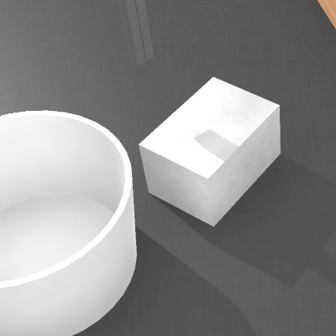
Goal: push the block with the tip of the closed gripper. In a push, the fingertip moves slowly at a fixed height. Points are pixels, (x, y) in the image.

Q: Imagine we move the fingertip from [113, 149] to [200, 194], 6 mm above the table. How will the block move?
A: It slides, and turns counterclockwise by about 40° (seen from above).
